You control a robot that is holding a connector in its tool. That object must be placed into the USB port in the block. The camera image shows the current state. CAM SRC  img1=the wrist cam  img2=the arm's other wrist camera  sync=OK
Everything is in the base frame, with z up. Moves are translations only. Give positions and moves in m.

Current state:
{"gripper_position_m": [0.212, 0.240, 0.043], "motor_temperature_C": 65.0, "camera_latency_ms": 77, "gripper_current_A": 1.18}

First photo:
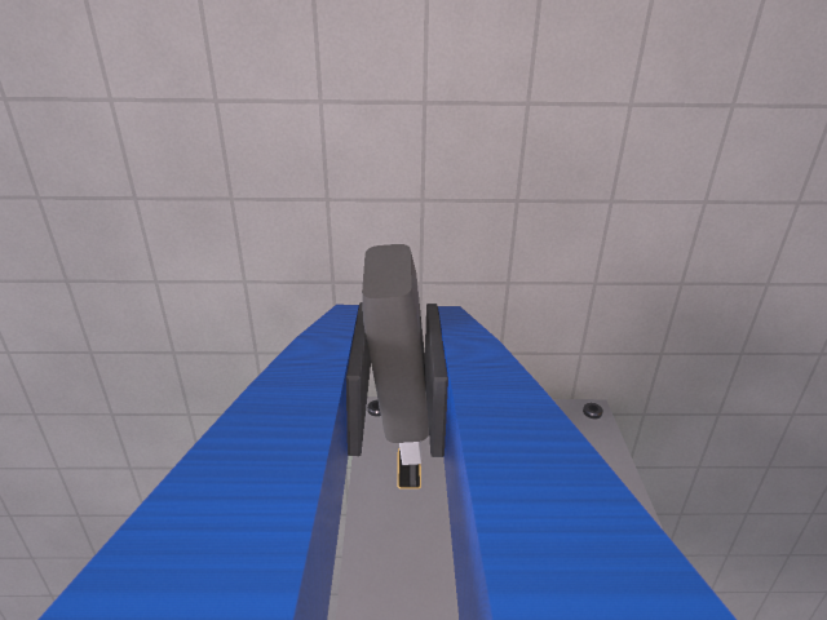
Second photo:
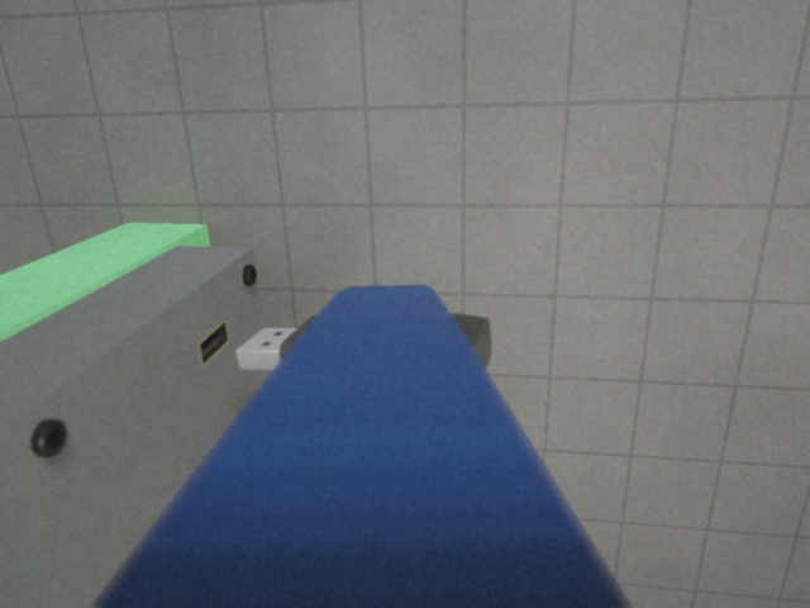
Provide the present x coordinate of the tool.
0.212 m

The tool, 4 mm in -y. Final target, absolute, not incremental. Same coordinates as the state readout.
[0.212, 0.236, 0.043]
